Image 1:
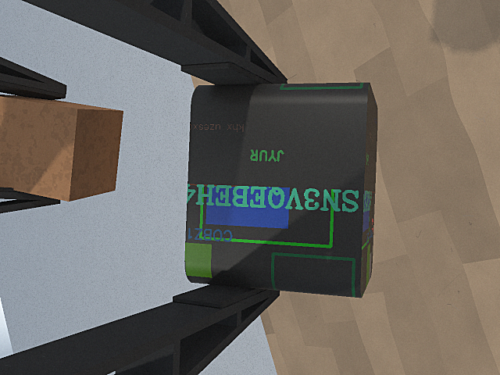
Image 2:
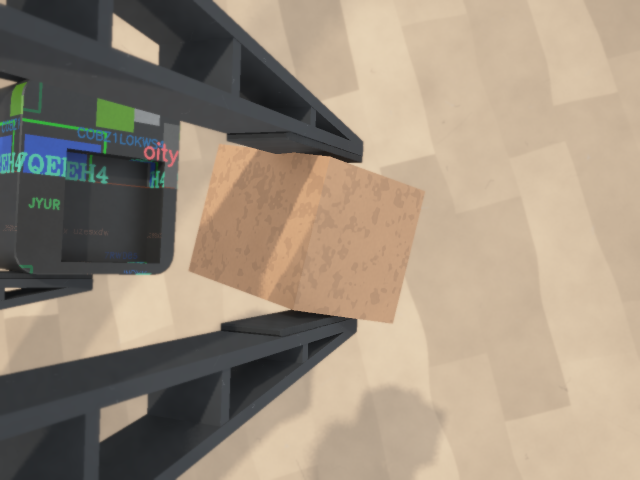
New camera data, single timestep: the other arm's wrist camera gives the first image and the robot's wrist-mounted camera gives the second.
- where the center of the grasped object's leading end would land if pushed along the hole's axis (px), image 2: [146, 218]
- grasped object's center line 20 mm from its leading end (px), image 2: [304, 232]
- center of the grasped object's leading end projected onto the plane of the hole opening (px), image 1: [233, 156]
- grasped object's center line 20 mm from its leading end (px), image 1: [50, 144]
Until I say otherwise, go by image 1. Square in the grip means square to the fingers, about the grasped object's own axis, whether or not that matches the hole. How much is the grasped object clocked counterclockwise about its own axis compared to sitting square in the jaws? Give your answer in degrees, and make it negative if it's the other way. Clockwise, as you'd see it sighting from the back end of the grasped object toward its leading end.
-8.7
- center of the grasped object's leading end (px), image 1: [98, 153]
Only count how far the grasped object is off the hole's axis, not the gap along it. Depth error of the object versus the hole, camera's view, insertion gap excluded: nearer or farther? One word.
farther
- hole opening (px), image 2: [115, 208]
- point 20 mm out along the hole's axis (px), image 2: [151, 208]
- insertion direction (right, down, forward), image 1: [0.96, 0.04, -0.28]
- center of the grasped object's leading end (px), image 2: [254, 219]
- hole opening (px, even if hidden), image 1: [223, 161]
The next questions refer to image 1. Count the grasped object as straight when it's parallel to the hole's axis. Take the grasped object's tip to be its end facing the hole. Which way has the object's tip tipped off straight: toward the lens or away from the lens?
Away from the lens, by 1.7°.
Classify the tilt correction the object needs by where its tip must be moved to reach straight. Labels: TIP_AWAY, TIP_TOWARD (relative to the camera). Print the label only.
TIP_TOWARD
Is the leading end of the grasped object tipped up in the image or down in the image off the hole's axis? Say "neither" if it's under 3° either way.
down
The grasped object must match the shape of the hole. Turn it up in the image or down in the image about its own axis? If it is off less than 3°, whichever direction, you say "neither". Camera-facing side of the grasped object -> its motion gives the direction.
up
